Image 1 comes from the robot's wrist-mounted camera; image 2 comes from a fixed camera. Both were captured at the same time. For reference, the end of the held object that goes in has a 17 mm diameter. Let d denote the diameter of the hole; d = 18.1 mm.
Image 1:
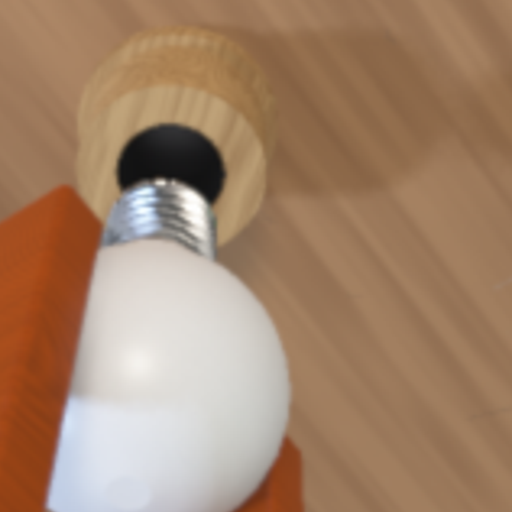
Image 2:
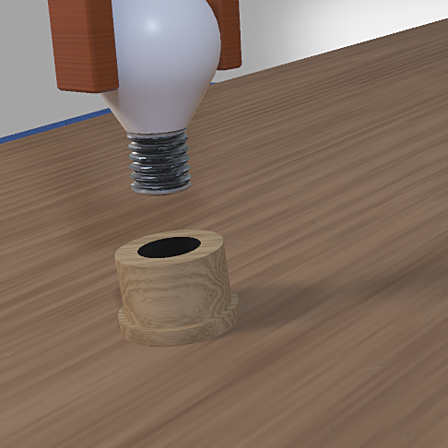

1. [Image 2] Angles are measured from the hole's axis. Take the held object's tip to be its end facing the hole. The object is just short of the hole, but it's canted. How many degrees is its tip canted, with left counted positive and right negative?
+4°
